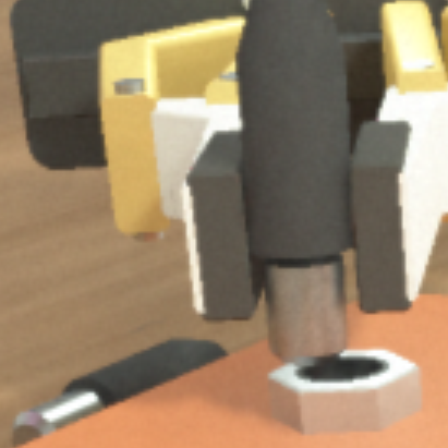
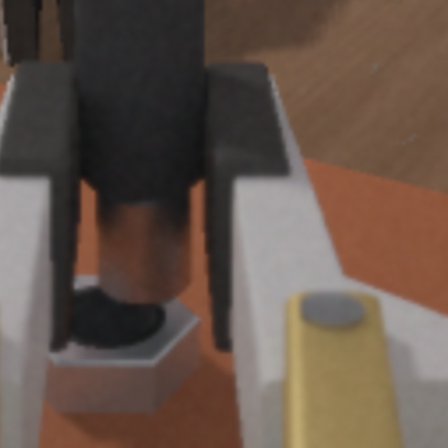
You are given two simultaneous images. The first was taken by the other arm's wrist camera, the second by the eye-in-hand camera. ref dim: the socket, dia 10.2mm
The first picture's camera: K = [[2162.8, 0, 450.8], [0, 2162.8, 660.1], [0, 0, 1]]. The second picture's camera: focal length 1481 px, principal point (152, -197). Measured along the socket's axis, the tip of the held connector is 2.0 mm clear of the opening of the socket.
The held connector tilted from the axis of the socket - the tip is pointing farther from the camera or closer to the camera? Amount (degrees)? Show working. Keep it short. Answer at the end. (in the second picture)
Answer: If it were straight, the held connector would be seen about 60° from end-on
It's seen about 58° from end-on
Its tail end leans 60 - 58 = 2° closer to the camera, so its tip points farther from the camera
Final answer: Farther, 2°
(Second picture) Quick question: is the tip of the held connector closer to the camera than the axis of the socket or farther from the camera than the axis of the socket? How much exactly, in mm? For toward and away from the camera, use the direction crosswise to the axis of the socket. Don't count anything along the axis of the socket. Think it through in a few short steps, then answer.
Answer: The second picture: tip at (145, 289), socket at (107, 315)
The first picture: tip at (309, 358), socket at (343, 369)
Let g be the gap along the axis, d the offset away from the second picture's camera, and s the offset to the right in the second picture
s ≈ 3.9 mm
In the second picture it looks 2.5 mm out along the axis: 0.85 g + 0.52 d - 0.01 s = 2.5
In the first picture it looks 1.6 mm out along the axis: 0.96 g - 0.27 d + 0.02 s = 1.6
Solving: g = 2.0 mm, d = 1.6 mm
Final answer: Farther, 1.6 mm
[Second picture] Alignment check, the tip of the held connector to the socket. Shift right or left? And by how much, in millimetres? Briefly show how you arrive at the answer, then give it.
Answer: Tip at (145, 289), socket at (107, 315)
Gap along the axis ≈ 2.0 mm
Pushed straight in, it lands at (145, 306)
Its miss has a component of 37.3 px right
Scale that way ≈ 9.51 px/mm
Offset = 37.3 / 9.51 = 3.9 mm
Final answer: Left, 3.9 mm
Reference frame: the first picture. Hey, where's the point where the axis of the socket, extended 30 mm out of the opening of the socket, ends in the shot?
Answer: (322, 128)
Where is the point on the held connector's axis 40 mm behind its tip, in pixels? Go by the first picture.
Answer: (288, 28)
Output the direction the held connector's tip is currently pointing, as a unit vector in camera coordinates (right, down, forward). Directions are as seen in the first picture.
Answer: [0.04, 0.93, 0.37]
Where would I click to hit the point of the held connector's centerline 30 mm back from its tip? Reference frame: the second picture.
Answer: (140, 24)
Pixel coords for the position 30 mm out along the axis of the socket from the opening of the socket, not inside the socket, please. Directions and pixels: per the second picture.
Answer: (107, 45)
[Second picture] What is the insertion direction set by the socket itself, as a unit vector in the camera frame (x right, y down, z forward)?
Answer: [-0.01, 0.98, 0.21]
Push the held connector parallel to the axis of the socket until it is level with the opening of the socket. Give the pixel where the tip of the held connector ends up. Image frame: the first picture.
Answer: (311, 374)
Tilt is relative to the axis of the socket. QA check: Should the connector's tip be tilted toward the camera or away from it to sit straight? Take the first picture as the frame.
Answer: The tip should be tilted 2° away from the camera.
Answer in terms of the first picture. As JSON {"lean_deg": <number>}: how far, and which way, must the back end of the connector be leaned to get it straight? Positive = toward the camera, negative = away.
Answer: {"lean_deg": 2}
